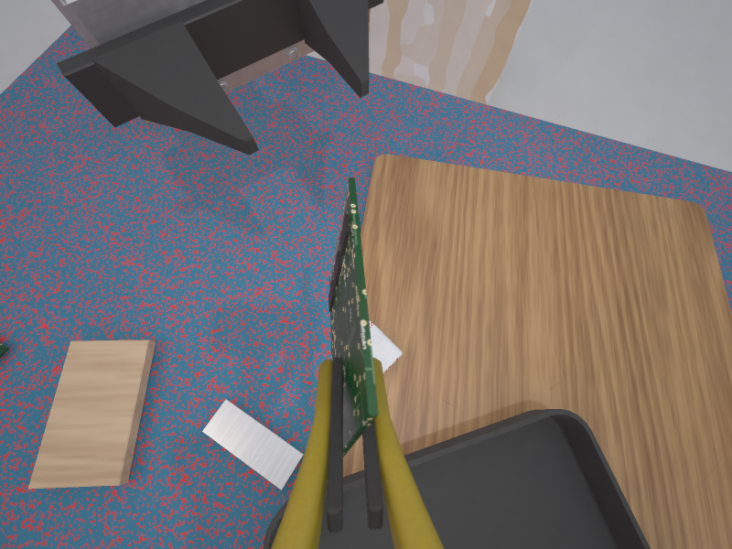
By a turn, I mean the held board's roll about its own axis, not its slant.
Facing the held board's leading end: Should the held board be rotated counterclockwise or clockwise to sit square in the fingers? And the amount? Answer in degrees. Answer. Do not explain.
clockwise, 10 deg

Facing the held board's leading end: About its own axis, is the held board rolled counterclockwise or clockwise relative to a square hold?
counterclockwise
